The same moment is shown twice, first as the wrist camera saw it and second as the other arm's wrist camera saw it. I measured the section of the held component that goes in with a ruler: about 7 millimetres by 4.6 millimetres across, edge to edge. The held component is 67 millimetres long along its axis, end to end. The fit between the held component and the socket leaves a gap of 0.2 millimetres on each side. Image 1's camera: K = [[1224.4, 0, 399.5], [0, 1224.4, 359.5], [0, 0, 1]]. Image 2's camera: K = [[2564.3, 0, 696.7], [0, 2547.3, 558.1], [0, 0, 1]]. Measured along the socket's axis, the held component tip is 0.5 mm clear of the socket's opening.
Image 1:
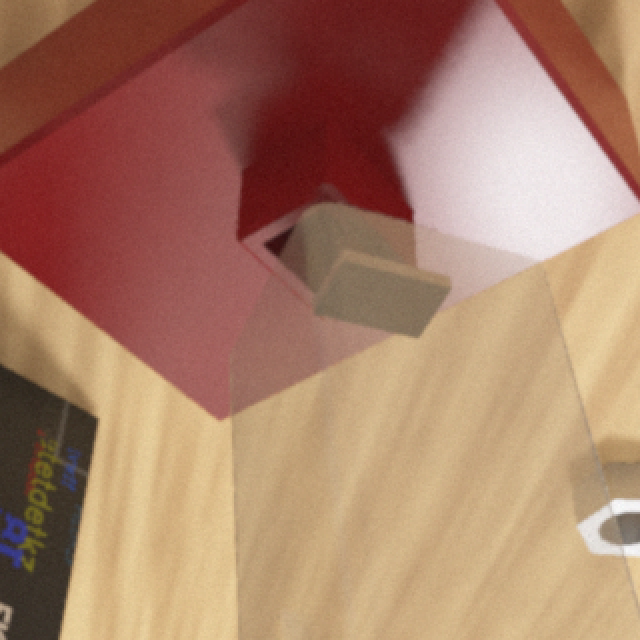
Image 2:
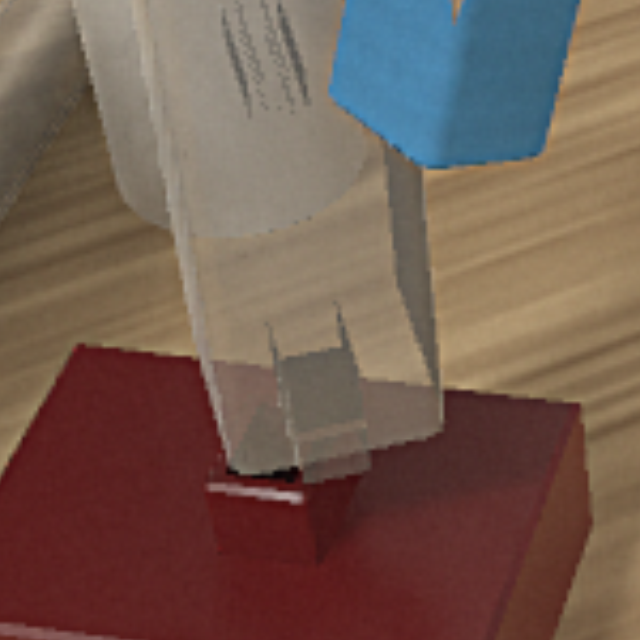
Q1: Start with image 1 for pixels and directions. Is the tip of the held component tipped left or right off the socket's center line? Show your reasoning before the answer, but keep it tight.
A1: Tip at (373, 241)
20 mm back along its center line: (413, 505)
If it were straight, that would be at (378, 505)
The difference has a component of 35.0 px right
At about 19.59 px/mm, that's 35.0 / 19.59 = 1.8 mm
Its tail end leans asin(1.8 / 20) = 5° that way, so its tip points left
=> left
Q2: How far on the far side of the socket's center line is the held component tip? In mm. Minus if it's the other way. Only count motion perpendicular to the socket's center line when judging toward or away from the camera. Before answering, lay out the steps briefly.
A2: Image 1: tip at (373, 241), socket at (328, 261)
Image 2: tip at (326, 442), socket at (276, 442)
Let g be the gap along the axis, d the offset away from image 1's camera, and s the offset to the right in image 1
s ≈ 2.8 mm
In image 1 it looks -1.3 mm out along the axis: 0.68 g + 0.73 d - 0.02 s = -1.3
In image 2 it looks -0.7 mm out along the axis: 0.74 g - 0.3 d - 0.6 s = -0.7
Solving: g = 0.5 mm, d = -2.1 mm
=> -2.1
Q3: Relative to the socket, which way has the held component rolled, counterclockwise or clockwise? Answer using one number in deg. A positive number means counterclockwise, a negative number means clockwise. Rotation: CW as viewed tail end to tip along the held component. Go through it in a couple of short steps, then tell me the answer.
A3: Across its tip, its midline runs from (321, 227) to (423, 254)
Matched to the socket, that would run from (340, 208) to (405, 271)
So it's rolled about 30° counterclockwise
=> +30
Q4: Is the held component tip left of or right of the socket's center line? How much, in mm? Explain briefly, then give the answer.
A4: Tip at (373, 241), socket at (328, 261)
Gap along the axis ≈ 0.5 mm
Pushed straight in, it lands at (373, 235)
Its miss has a component of 45.4 px right
Scale that way ≈ 15.94 px/mm
Offset = 45.4 / 15.94 = 2.8 mm
=> right, 2.8 mm
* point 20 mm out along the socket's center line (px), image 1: (323, 522)
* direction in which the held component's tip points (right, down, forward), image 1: [-0.12, -0.74, 0.66]
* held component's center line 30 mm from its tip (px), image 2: (278, 97)
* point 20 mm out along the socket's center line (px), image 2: (227, 210)
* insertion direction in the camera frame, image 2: [0.04, 0.70, 0.72]
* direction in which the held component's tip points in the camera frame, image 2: [-0.02, 0.64, 0.77]
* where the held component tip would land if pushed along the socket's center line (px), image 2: (327, 447)
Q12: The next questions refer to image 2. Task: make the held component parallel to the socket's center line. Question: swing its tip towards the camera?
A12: yes
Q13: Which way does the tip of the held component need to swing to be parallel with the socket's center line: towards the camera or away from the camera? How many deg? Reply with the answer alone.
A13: towards, 5 deg
